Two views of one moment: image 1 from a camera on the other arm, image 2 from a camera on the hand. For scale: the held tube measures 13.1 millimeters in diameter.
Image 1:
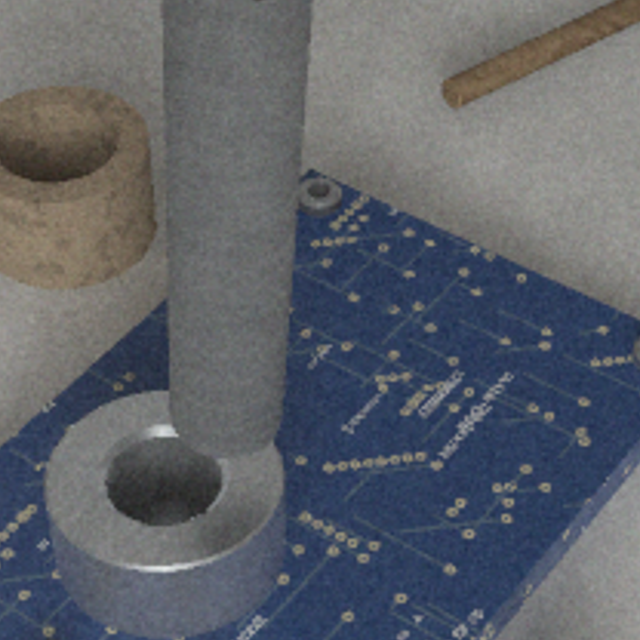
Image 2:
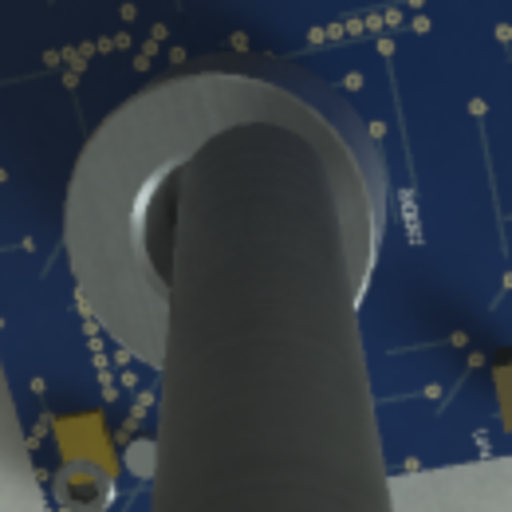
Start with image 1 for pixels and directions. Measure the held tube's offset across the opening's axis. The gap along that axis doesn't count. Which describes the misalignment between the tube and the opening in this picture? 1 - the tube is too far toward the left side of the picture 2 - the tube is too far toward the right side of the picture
2
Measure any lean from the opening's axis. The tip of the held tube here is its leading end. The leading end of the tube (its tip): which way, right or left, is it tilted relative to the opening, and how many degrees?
Left, 2°
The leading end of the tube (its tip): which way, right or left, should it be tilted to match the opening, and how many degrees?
Right, 2°
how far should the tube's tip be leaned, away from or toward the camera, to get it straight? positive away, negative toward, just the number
-9°
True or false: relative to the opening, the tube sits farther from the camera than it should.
False
